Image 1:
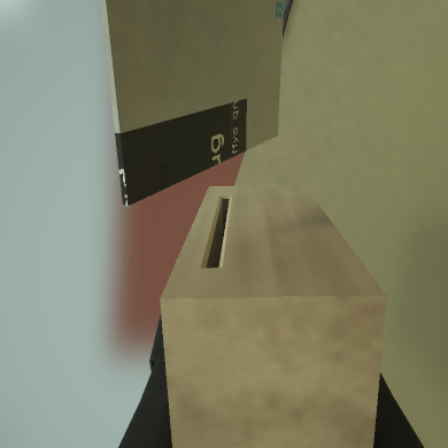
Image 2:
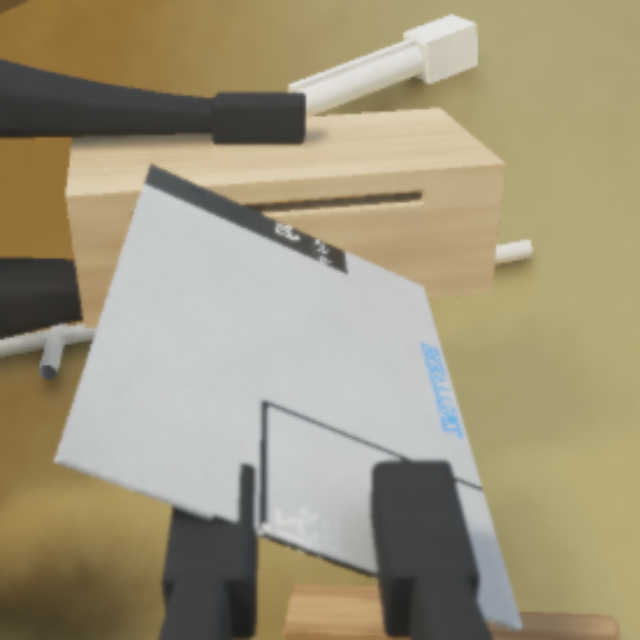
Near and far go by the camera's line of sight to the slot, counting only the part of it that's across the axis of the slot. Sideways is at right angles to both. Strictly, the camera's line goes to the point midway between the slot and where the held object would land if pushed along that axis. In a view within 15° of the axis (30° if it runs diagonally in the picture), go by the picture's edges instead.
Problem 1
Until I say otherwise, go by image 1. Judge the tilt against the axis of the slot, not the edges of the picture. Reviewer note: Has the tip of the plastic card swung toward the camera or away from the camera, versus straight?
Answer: The tip has swung 9° away from the camera.

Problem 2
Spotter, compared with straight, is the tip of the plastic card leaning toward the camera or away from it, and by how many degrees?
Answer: Away from the camera, 9°

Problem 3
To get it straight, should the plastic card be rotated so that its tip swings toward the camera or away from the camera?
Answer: Toward the camera
